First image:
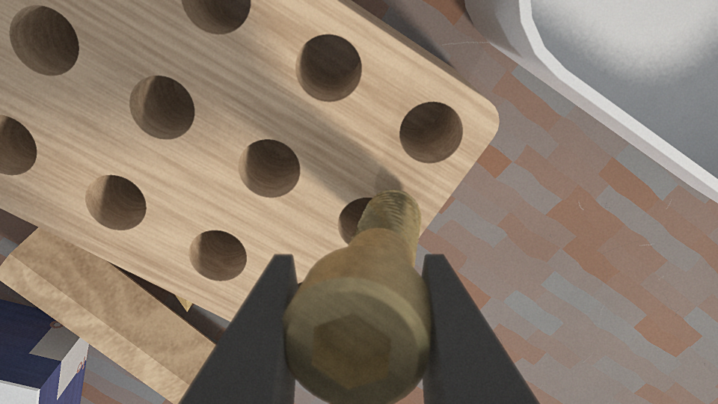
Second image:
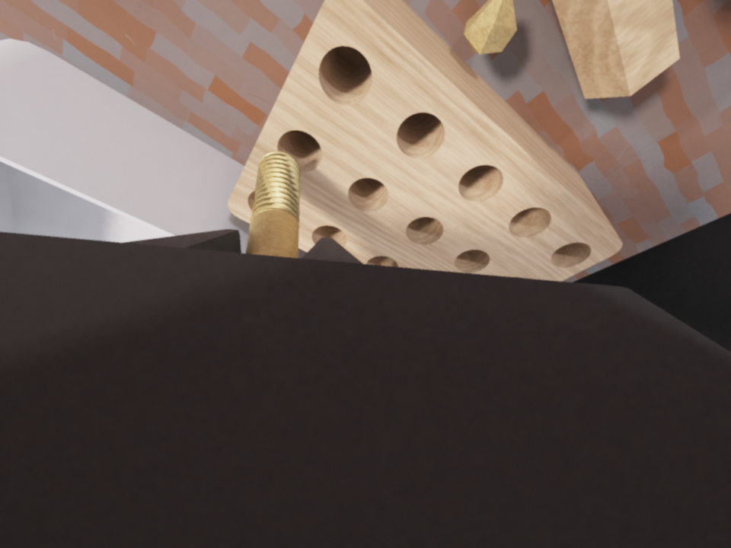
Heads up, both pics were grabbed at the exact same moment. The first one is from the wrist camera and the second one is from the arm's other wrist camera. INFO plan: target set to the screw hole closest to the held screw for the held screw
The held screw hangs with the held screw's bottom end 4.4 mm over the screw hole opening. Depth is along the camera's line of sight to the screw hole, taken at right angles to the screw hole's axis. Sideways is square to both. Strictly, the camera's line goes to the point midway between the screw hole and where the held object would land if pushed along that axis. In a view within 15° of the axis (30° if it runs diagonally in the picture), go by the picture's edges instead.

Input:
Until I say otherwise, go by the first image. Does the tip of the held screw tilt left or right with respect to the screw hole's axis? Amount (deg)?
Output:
right, 9 degrees
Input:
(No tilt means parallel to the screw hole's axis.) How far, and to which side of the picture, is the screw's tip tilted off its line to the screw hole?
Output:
9° to the right
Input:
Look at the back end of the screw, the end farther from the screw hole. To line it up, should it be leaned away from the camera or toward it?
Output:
Away
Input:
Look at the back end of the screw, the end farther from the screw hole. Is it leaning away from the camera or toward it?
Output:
Toward it
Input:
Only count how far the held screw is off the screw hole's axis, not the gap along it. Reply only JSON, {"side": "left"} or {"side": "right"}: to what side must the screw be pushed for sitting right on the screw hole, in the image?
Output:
{"side": "left"}
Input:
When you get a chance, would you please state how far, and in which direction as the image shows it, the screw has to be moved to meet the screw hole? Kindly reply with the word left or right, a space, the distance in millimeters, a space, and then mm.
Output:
left 7.6 mm
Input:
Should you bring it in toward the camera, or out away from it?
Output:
Out away from it
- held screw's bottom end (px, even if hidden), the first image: (393,215)
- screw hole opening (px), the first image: (367,224)
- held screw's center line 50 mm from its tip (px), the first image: (366,302)
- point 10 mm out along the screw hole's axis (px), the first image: (368,240)
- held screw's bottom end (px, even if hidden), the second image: (280,168)
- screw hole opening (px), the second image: (299,152)
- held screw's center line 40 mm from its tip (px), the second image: (273,248)
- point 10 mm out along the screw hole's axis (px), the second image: (294,166)
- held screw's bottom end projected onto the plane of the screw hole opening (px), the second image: (282,162)
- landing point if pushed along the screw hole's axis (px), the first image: (392,209)
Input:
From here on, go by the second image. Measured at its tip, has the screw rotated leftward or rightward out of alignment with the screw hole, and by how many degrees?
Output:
Leftward, 11°
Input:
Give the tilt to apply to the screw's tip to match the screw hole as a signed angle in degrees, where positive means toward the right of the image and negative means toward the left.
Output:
+11°
